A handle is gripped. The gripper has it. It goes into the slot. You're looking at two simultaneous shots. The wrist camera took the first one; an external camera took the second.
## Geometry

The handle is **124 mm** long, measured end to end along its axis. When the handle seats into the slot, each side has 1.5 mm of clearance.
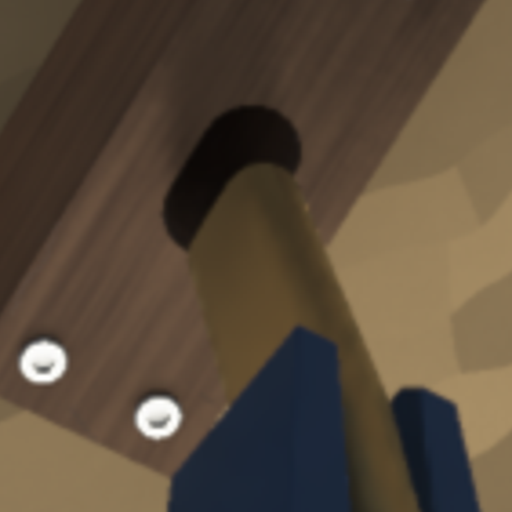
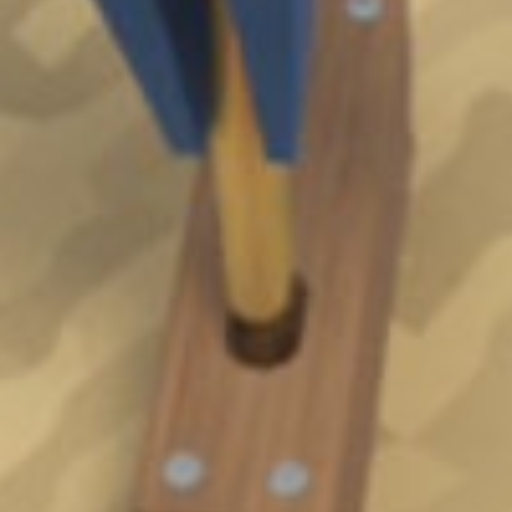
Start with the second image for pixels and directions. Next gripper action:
It's lined up and straight, so guide it straight in.

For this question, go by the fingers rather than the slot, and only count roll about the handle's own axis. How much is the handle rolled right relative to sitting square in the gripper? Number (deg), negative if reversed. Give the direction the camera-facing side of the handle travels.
0.0

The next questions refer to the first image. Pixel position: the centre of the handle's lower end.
(237, 209)

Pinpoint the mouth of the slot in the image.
(231, 181)

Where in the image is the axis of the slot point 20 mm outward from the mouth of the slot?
(265, 279)

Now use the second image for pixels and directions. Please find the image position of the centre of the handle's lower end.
(263, 295)

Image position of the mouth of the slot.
(266, 316)

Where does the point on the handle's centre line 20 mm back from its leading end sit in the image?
(254, 193)

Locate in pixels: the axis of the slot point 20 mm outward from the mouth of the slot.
(257, 218)

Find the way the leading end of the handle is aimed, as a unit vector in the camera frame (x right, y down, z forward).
[-0.01, 0.65, 0.76]

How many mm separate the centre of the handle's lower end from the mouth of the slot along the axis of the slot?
5 mm

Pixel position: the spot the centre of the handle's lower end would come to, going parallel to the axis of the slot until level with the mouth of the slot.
(265, 319)

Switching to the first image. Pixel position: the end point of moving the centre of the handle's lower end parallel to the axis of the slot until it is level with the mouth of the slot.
(229, 185)
